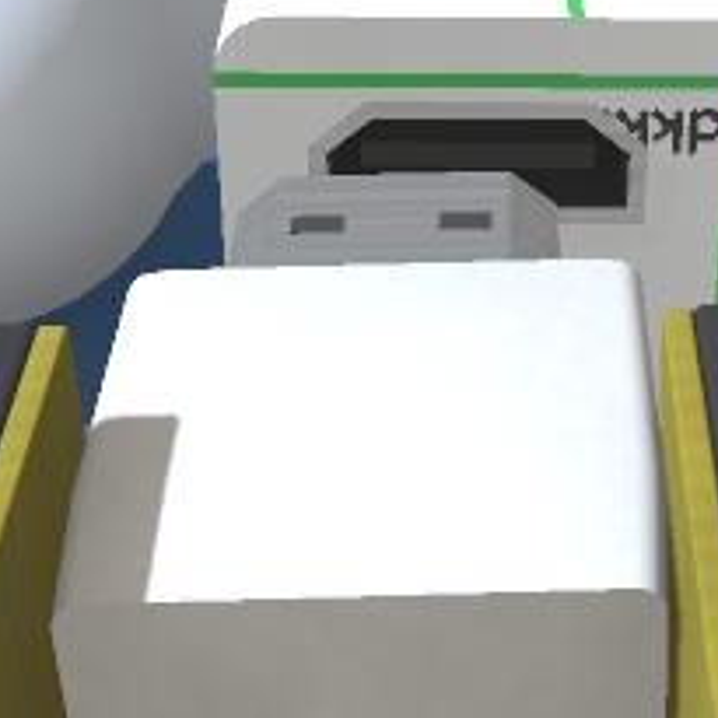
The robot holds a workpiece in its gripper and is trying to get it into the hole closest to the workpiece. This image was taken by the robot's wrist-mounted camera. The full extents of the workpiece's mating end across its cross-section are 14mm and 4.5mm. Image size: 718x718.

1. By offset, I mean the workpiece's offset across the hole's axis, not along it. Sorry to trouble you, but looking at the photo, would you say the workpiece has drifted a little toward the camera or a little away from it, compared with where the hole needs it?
toward

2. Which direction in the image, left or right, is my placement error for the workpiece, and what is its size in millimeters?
Left, 3.6 mm

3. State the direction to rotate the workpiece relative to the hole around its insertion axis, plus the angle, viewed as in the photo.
clockwise, 2°
